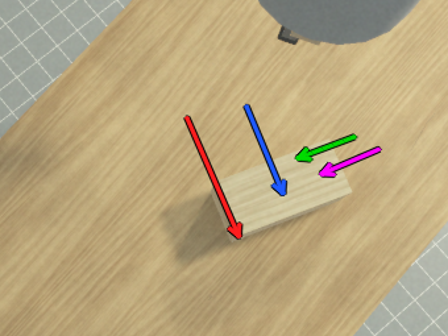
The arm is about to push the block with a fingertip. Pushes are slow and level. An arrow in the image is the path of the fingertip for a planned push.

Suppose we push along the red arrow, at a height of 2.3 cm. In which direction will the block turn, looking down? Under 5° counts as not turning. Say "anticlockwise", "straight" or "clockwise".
anticlockwise
